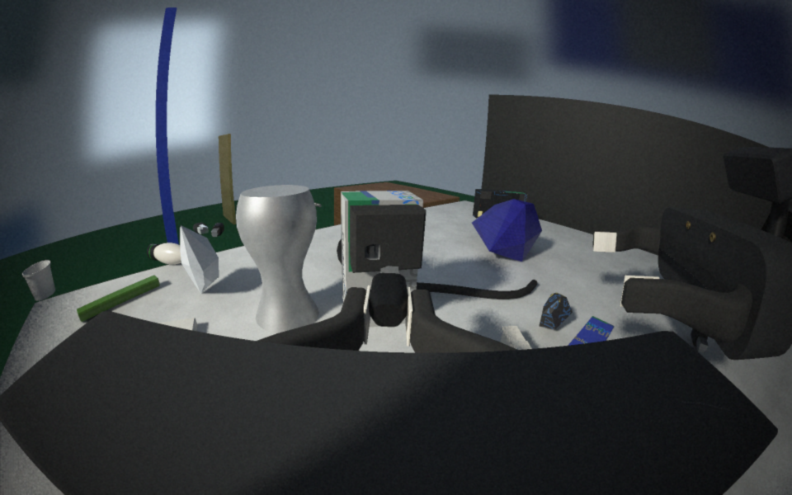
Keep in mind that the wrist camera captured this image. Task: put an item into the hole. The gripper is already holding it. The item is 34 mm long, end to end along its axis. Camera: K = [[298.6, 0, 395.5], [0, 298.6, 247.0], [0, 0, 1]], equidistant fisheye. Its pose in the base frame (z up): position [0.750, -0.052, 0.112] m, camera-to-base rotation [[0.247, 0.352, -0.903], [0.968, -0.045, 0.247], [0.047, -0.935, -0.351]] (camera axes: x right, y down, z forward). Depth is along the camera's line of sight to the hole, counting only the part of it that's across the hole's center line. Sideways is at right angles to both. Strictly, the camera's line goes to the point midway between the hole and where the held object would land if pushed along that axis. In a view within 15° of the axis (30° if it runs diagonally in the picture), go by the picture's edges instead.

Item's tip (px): (389, 274)
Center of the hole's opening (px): (372, 252)
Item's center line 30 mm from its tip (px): (388, 310)
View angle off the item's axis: 23°
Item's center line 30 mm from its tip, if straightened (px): (409, 313)
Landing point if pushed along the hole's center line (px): (376, 250)
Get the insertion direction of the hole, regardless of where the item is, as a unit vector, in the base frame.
[-1.00, 0.00, 0.00]
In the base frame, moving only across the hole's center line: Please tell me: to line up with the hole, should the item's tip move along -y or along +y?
-y
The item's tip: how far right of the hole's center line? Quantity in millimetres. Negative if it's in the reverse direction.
2
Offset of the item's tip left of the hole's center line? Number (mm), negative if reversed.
-2
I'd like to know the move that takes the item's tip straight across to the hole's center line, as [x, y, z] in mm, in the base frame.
[0.0, -2.3, -0.7]
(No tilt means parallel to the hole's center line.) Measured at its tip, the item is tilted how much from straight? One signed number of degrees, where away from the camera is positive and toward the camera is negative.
+9°
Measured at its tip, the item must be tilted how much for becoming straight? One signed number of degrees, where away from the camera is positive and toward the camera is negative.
-9°
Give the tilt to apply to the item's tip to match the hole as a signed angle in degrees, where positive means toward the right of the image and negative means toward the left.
-11°
